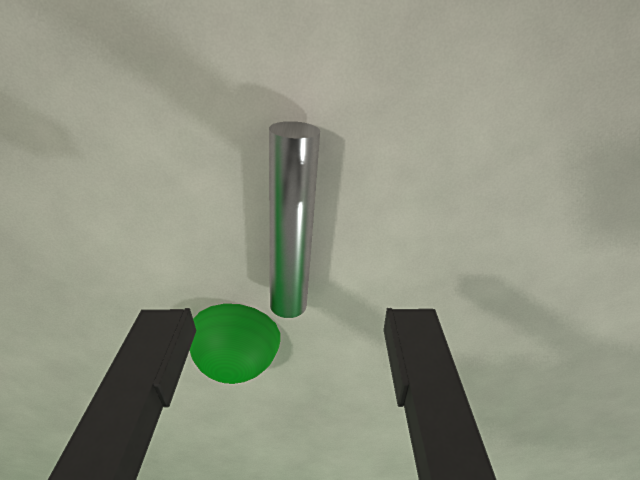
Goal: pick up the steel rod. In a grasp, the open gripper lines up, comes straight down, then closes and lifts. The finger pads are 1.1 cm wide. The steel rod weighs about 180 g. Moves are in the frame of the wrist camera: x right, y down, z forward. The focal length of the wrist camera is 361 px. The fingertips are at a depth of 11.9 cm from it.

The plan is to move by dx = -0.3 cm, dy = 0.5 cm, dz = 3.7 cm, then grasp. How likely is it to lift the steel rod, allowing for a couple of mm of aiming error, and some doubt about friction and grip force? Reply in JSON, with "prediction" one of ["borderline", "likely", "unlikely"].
{"prediction": "unlikely"}
